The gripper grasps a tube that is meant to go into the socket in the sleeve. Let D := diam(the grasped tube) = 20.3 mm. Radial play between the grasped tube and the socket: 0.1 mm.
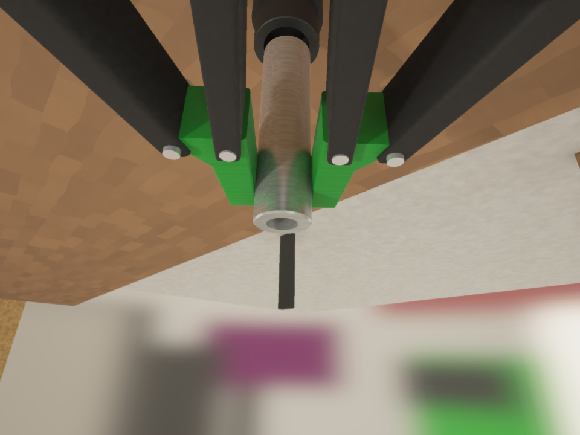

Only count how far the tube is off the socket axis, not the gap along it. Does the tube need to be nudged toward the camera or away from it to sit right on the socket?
Away from it
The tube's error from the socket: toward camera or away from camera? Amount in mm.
Toward camera, 1.4 mm.
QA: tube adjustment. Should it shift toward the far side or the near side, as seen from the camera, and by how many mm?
Far side, 1.4 mm
